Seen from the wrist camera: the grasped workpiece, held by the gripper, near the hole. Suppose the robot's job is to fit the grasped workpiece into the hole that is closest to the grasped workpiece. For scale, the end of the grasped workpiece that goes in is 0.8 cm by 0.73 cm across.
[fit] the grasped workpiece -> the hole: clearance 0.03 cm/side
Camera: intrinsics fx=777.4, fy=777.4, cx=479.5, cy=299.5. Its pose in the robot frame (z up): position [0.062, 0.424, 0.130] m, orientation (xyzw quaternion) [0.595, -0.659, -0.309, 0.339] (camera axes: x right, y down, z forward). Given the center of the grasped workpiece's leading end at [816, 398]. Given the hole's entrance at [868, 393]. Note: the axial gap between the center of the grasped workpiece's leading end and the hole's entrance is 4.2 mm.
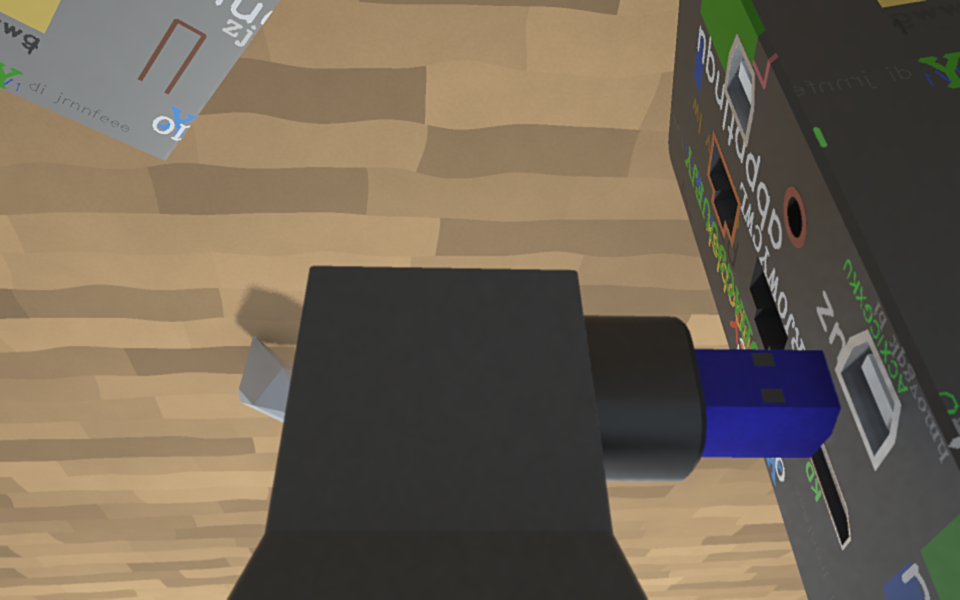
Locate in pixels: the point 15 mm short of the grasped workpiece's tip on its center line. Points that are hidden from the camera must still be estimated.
[649, 397]

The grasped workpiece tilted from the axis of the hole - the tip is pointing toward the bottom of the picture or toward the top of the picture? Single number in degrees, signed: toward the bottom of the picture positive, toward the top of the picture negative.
8

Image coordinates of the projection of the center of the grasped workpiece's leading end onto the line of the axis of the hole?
[819, 399]

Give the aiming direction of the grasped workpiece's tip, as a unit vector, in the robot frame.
[-0.11, -0.99, 0.06]

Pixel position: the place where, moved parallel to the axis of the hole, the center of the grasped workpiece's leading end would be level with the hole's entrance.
[865, 392]

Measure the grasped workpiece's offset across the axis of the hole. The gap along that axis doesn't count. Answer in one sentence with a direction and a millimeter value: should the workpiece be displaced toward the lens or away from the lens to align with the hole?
It should be displaced 0.6 mm toward the lens.

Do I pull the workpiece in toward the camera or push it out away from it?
Pull it in toward the camera, 0.6 mm.

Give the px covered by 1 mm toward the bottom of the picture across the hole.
11.7

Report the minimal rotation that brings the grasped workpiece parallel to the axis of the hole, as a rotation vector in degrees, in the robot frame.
[4, 0, 11]

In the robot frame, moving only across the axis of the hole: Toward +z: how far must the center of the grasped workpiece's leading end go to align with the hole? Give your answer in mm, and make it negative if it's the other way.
0.4

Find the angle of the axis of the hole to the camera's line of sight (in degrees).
69°

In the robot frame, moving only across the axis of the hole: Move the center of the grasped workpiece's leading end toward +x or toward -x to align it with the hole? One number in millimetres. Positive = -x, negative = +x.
-0.5

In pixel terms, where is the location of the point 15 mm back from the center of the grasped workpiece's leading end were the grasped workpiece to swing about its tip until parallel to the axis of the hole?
[647, 421]

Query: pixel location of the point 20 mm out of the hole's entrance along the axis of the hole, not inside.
[639, 424]

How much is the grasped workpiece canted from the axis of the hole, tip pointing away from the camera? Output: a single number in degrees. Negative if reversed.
8

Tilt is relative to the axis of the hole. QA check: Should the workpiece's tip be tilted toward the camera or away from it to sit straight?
The tip should be tilted 8° toward the camera.
